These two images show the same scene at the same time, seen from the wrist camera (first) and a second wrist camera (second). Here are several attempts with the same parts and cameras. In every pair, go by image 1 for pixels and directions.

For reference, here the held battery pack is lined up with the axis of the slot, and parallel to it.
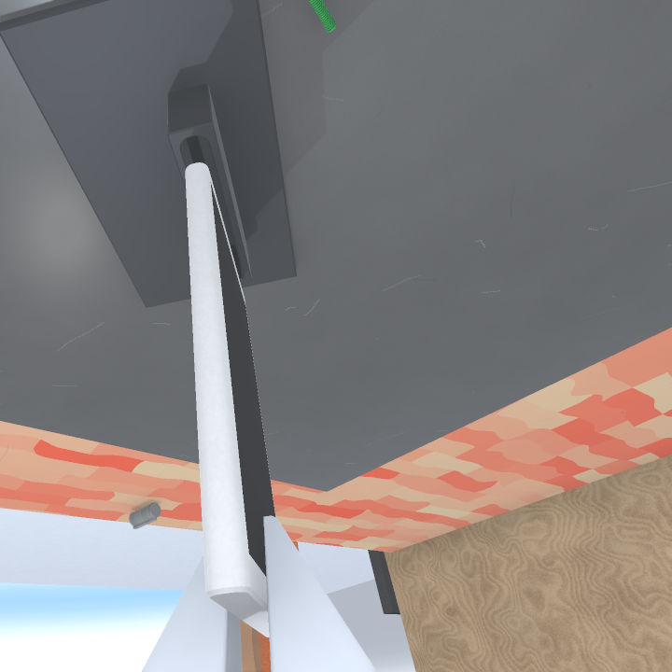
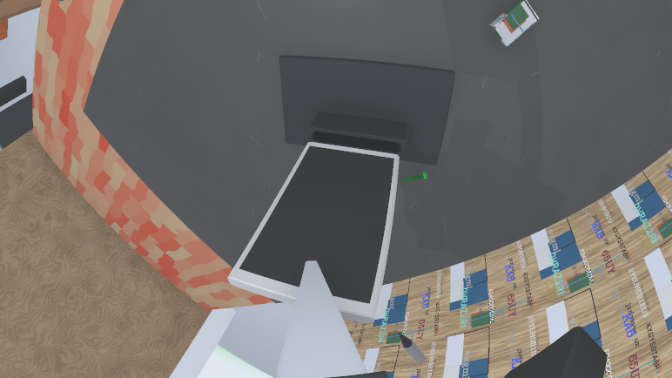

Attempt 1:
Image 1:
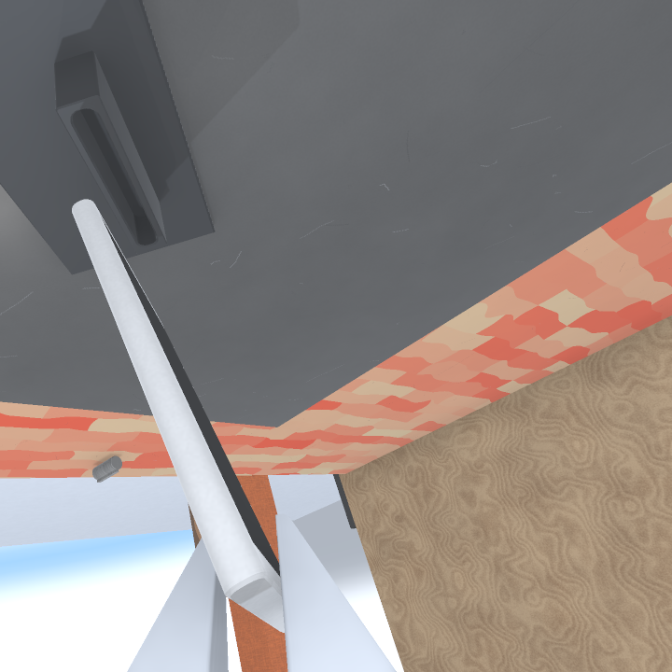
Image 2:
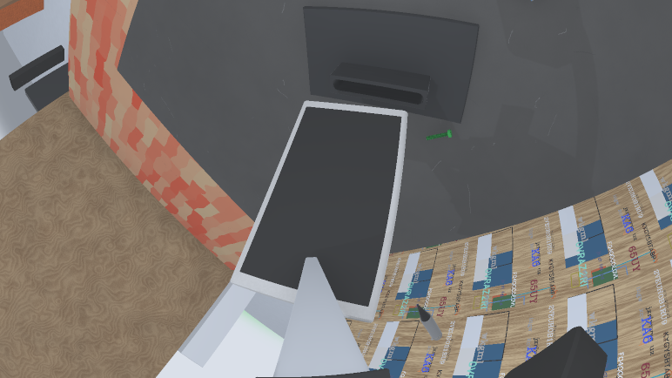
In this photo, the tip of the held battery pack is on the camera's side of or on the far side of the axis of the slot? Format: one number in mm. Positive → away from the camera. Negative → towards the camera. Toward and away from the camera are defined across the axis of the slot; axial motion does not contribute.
6
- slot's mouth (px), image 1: (120, 188)

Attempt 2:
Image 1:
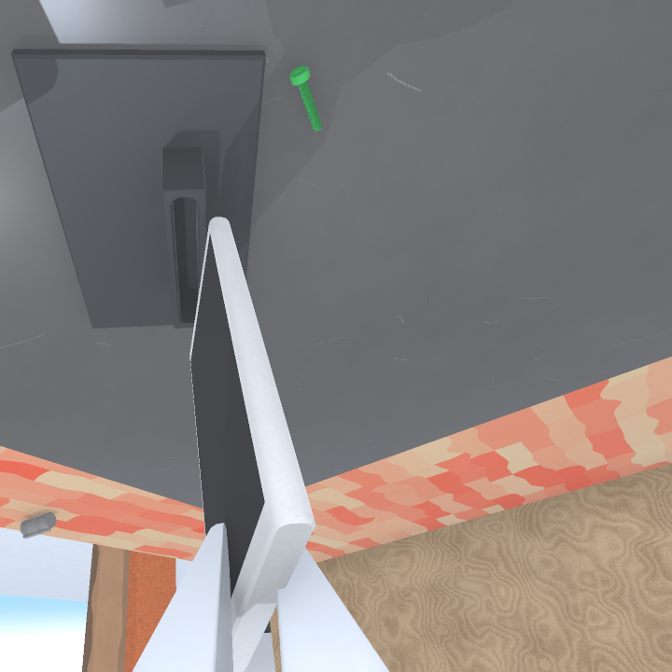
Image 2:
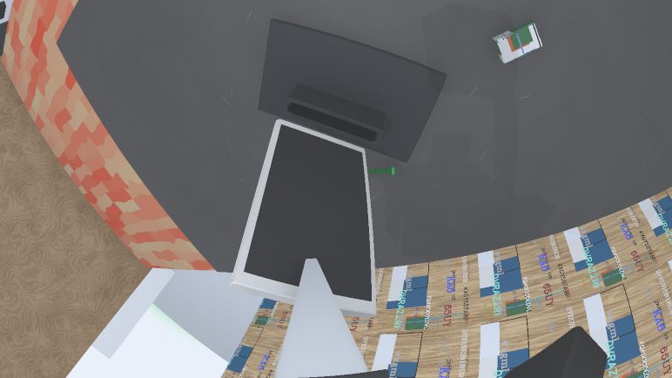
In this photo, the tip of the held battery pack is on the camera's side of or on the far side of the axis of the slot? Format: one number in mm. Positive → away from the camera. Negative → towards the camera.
3
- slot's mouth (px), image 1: (187, 270)
